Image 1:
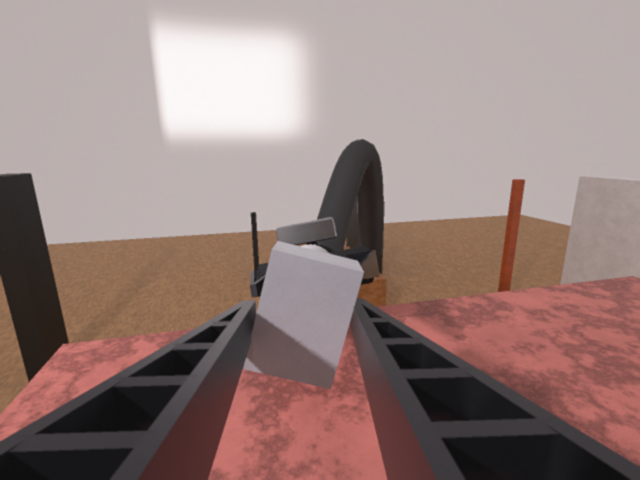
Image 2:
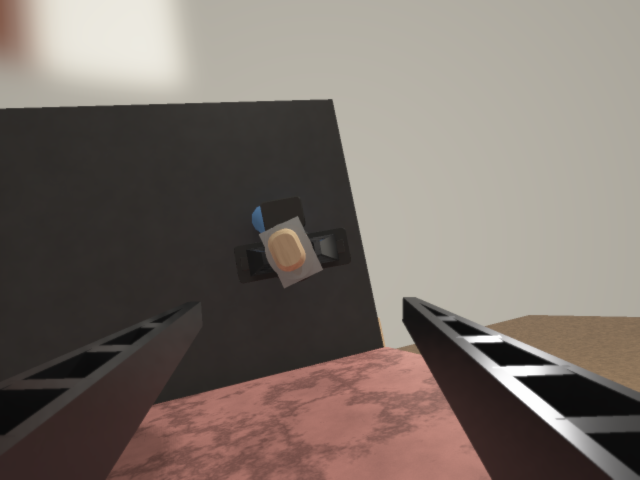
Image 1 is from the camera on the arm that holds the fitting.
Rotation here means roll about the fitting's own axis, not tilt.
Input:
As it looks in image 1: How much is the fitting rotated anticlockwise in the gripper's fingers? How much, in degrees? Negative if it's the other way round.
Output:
-15
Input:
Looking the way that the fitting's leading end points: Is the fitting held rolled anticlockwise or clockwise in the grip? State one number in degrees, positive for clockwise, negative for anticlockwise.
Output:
+15
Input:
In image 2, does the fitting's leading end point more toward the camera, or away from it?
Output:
toward
